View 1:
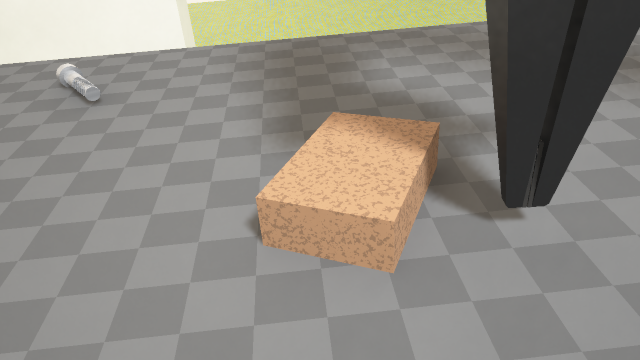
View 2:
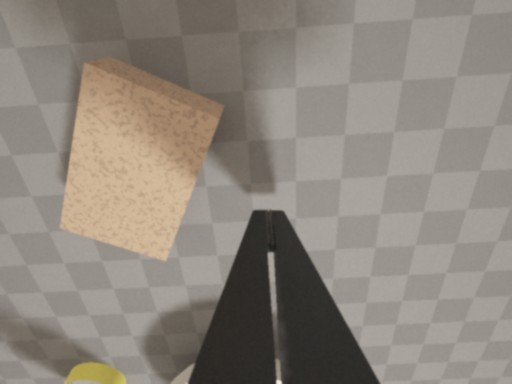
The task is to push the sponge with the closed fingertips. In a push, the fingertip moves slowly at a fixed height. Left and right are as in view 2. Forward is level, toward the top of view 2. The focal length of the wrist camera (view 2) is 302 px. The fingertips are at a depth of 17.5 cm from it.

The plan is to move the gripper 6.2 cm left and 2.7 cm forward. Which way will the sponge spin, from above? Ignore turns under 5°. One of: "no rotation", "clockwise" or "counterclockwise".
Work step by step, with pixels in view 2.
The push goes from [268, 213] to [153, 170].
In view 2, it goes mostly left.
The center of mass is at [140, 168].
The push's line passes through the center of mass.
Pushing left, through the center of mass, slides it with almost no turn.
Answer: no rotation
